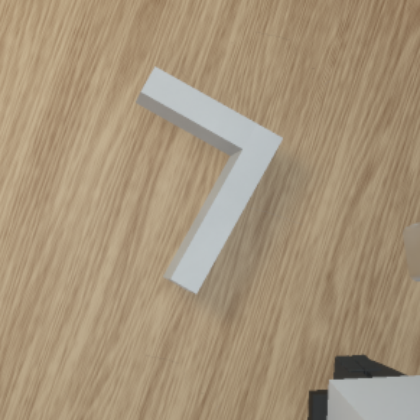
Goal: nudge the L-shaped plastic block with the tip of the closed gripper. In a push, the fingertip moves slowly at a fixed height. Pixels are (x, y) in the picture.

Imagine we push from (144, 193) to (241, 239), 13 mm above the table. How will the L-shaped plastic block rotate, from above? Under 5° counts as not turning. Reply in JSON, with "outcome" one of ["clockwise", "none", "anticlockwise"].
{"outcome": "anticlockwise"}
